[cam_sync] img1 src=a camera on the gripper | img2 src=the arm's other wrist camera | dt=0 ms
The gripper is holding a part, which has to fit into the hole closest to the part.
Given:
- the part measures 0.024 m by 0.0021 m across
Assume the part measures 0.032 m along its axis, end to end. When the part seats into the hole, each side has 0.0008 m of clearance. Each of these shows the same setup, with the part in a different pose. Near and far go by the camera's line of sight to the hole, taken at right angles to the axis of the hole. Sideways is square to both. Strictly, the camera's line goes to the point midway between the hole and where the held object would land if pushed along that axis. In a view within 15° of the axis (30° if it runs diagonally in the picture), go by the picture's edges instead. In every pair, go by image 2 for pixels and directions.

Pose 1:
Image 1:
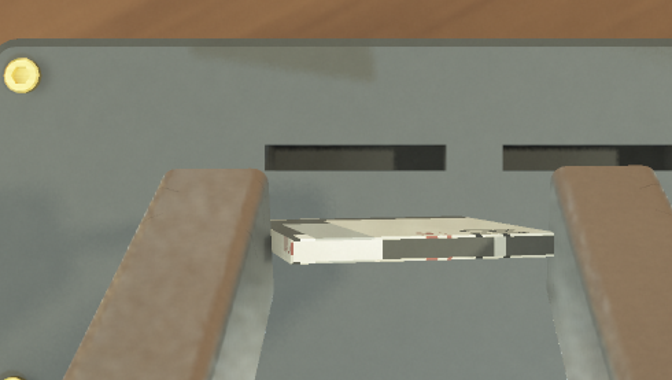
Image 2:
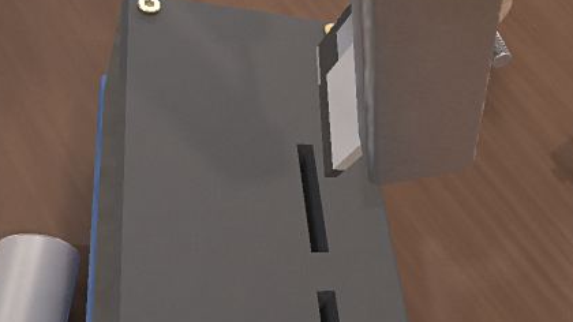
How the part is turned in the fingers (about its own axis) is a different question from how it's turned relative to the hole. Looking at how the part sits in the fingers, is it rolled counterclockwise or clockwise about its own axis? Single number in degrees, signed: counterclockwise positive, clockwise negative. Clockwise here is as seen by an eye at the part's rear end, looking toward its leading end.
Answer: 0
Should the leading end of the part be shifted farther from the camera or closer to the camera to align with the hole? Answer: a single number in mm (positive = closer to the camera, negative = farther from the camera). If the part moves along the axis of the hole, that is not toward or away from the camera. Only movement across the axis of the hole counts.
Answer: -5.8
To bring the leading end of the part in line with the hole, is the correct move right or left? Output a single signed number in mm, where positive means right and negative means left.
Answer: 5.9
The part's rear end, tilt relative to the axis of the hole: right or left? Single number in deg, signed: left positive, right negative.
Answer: -7
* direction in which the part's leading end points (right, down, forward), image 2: [-0.43, 0.41, 0.81]
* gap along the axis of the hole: 30.5 mm

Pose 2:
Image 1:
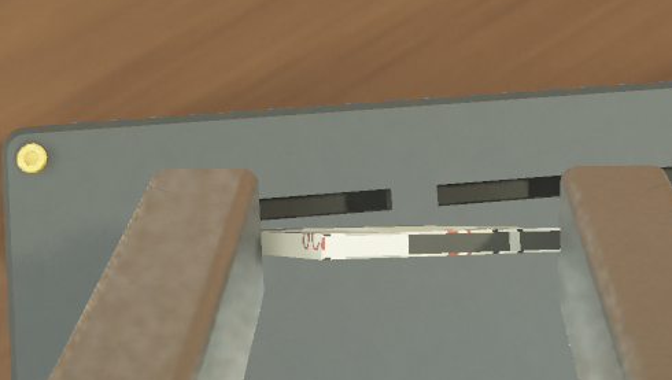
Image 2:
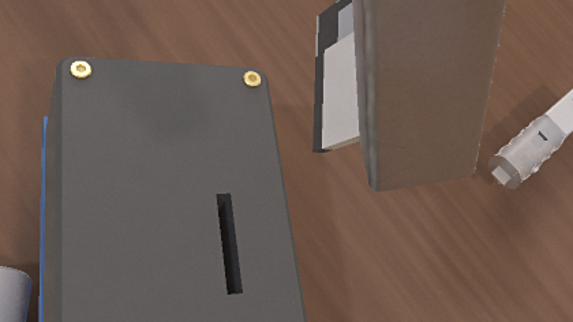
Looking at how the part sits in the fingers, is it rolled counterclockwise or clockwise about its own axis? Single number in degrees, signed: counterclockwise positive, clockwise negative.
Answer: 0
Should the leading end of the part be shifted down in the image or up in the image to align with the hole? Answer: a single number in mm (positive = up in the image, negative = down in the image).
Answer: -0.5
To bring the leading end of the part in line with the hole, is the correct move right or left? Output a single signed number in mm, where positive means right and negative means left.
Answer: 2.2
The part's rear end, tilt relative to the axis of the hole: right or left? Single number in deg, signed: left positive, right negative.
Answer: -5
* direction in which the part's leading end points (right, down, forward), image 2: [-0.48, 0.20, 0.86]
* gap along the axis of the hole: 68.4 mm

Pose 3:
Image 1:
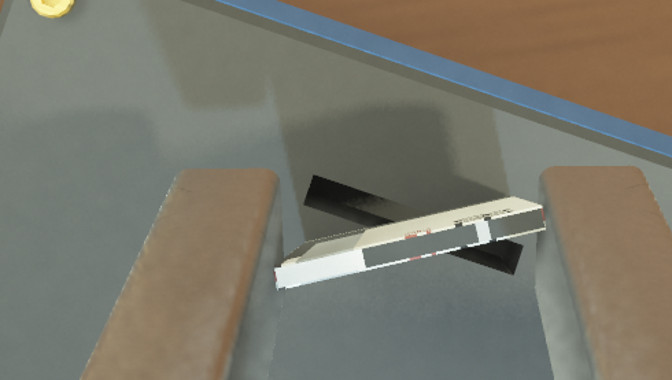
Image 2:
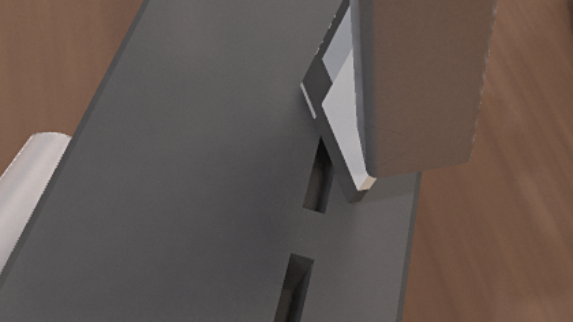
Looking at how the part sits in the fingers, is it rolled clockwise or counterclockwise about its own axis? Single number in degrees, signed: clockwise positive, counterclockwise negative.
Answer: -12
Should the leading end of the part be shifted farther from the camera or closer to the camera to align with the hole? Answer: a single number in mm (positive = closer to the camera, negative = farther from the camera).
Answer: 0.3
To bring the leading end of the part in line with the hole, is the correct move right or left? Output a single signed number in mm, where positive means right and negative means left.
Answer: 0.4
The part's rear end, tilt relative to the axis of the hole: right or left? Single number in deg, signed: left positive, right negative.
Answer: -3
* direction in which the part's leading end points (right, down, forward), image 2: [-0.40, 0.61, 0.68]
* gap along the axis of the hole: 0.5 mm

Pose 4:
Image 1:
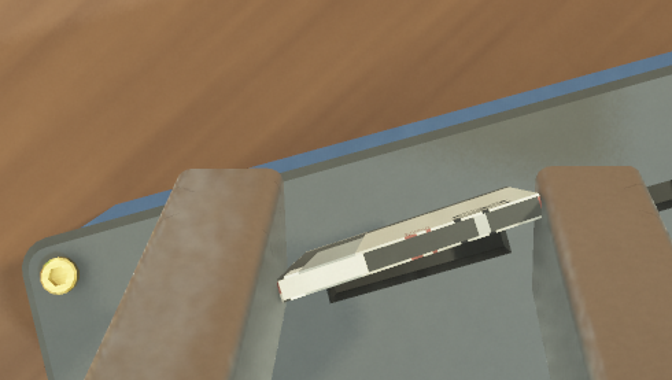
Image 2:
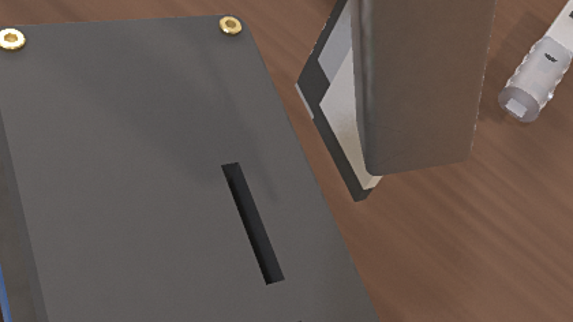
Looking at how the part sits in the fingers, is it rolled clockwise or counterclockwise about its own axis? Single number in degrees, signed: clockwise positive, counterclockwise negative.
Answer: -18
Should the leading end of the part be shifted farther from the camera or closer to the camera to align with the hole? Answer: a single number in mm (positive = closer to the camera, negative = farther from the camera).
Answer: 4.2
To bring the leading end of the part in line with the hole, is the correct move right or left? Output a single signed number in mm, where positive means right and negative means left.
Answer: -4.9
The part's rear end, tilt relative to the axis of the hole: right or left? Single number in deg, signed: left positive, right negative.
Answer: 0
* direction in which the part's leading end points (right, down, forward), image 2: [-0.40, 0.61, 0.69]
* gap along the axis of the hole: 25.3 mm
